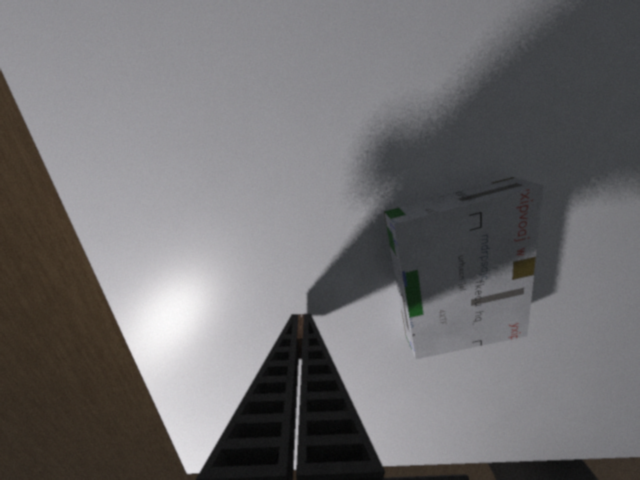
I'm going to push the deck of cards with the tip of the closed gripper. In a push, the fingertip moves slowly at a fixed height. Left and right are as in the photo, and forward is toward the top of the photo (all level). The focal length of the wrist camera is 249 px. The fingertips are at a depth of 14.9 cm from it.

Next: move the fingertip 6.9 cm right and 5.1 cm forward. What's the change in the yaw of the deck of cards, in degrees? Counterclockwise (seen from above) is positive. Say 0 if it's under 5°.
-27
